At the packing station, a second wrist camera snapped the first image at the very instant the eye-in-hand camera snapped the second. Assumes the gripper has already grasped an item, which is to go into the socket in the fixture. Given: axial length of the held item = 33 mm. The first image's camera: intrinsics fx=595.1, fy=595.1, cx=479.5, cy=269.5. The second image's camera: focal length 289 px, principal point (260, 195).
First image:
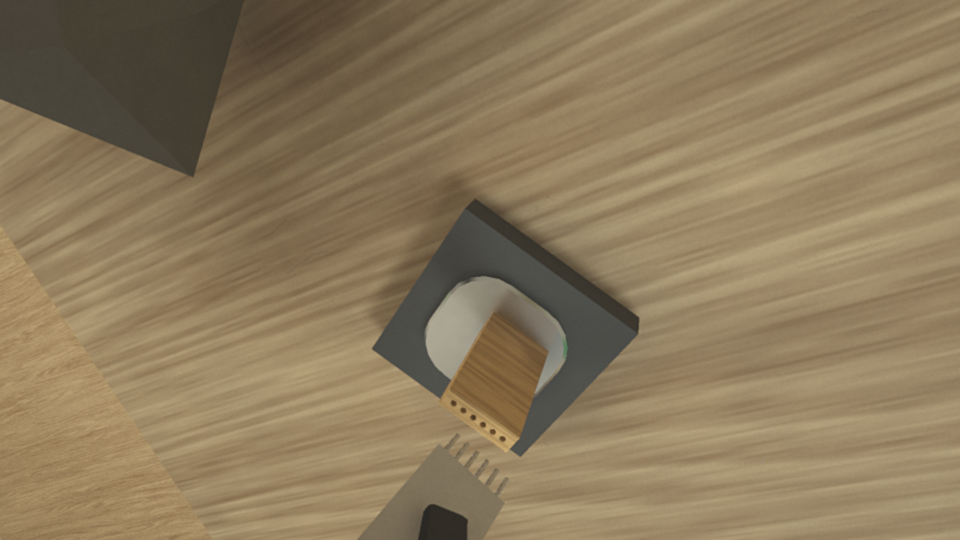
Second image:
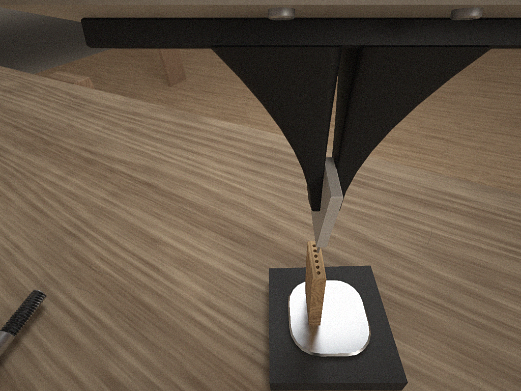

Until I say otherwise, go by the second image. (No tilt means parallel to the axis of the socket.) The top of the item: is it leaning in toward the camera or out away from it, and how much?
In toward the camera, 8 degrees
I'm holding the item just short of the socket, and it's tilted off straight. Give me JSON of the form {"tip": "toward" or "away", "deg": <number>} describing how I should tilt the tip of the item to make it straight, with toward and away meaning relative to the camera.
{"tip": "toward", "deg": 8}
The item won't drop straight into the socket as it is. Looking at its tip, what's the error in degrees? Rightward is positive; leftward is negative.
-6°
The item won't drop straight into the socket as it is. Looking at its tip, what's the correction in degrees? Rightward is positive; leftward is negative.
+6°
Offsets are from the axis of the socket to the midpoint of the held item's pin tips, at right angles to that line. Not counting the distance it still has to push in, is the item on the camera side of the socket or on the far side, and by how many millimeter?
On the far side, 4 mm.
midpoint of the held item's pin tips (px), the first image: (482, 457)
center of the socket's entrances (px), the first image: (477, 421)
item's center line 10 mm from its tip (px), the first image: (458, 489)
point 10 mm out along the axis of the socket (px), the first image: (463, 451)
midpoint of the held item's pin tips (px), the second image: (315, 237)
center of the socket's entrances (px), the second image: (316, 258)
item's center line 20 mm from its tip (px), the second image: (324, 204)
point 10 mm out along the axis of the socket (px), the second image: (317, 241)
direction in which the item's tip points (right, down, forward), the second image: [0.00, 0.64, 0.77]
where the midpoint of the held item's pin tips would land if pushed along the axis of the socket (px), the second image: (314, 250)
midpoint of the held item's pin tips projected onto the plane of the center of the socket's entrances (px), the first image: (492, 431)
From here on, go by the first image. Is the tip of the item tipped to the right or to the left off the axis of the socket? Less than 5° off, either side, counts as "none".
right
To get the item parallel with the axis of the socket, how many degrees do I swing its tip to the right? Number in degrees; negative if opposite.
-10
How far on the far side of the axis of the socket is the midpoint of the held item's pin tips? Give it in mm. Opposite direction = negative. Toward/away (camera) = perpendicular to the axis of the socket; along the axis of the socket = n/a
1
